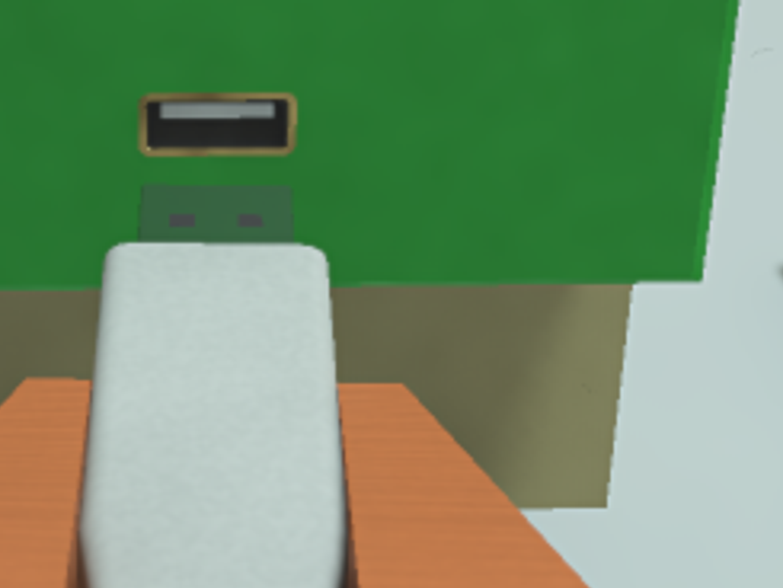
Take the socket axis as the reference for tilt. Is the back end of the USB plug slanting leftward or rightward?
It slants leftward.
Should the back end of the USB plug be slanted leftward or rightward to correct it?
It should be slanted rightward.
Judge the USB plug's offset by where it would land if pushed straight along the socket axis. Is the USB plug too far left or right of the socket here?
left
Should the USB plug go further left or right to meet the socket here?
right
